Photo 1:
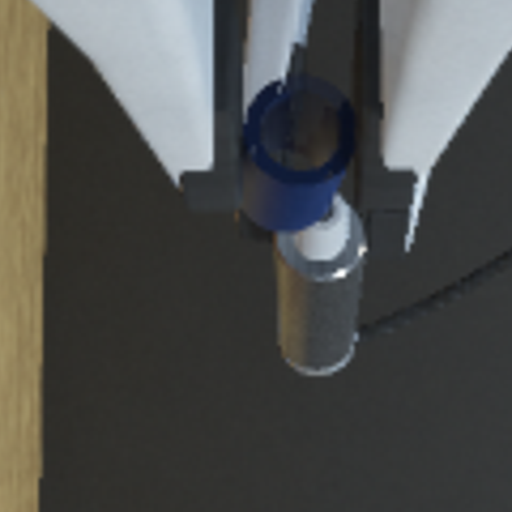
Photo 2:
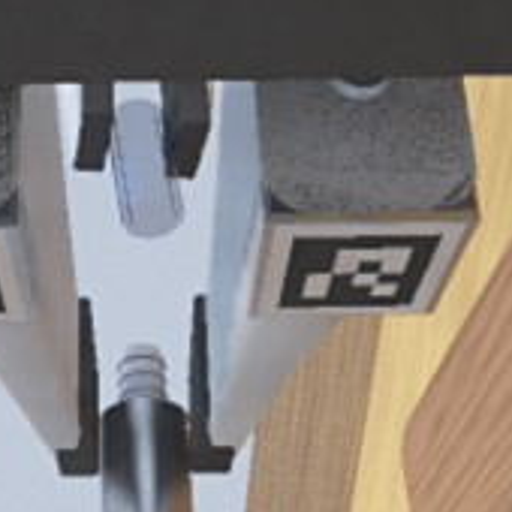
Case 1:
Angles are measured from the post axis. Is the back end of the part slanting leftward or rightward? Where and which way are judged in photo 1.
It slants rightward.

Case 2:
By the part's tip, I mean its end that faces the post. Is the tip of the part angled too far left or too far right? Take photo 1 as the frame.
Too far left

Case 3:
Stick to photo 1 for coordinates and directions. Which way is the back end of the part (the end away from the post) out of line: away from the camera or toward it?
Toward it

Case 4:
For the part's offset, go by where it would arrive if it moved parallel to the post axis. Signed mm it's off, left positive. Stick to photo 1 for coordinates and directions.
5.1 mm

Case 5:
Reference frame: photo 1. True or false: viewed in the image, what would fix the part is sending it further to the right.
True

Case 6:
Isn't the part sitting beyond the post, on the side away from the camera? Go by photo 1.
No

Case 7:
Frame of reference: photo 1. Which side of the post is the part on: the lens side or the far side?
the lens side
